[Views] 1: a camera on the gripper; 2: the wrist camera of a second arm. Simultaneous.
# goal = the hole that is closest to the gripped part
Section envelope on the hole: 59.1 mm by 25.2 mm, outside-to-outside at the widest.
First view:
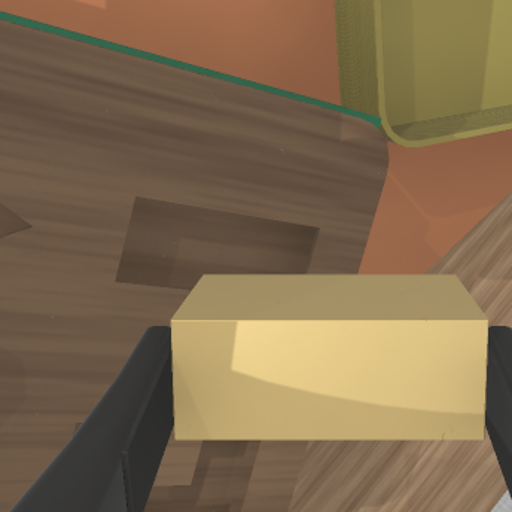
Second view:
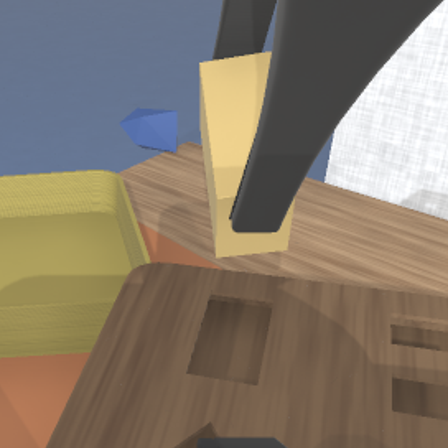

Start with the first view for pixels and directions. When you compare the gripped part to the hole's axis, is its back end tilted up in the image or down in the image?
Up
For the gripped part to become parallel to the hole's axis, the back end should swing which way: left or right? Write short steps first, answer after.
Leading end at (329, 322)
30 mm back along its center line: (329, 375)
If it were straight, that would be at (400, 387)
The difference has a component of 64.2 px left
At about 4.84 px/mm, that's 64.2 / 4.84 = 13.3 mm
Its back end leans asin(13.3 / 30) = 26° that way, so its leading end points right
Answer: Right
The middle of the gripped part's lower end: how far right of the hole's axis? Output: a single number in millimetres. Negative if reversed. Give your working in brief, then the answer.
Leading end at (329, 322), hole at (224, 253)
Gap along the axis ≈ 59.0 mm
Pushed straight in, it lands at (241, 242)
Its miss has a component of 18.3 px right
Scale that way ≈ 3.22 px/mm
Offset = 18.3 / 3.22 = 5.7 mm
Answer: 5.7
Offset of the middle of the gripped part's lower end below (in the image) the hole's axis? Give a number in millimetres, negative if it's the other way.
-2.4
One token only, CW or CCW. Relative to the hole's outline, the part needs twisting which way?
CW
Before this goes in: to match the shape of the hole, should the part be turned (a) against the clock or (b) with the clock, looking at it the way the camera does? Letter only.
b
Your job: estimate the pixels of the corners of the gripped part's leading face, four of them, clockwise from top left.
(203, 274), (455, 274), (452, 370), (206, 370)
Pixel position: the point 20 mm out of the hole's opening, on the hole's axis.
(247, 276)
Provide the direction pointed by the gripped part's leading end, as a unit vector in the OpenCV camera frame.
[0.00, -0.14, 0.99]
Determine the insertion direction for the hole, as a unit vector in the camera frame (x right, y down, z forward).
[-0.45, -0.25, 0.86]
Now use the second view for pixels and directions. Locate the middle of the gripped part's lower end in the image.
(241, 187)
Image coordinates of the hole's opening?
(232, 334)
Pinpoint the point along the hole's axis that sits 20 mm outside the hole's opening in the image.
(238, 290)
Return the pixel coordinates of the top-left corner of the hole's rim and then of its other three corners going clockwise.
(211, 290), (274, 299), (257, 385), (185, 373)
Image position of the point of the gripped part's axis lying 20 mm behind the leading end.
(243, 148)
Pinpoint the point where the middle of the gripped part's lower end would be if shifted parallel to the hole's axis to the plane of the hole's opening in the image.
(223, 326)
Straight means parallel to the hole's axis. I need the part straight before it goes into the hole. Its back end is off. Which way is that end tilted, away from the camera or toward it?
Toward the camera.
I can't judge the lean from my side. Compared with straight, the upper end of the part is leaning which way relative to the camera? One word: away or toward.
toward
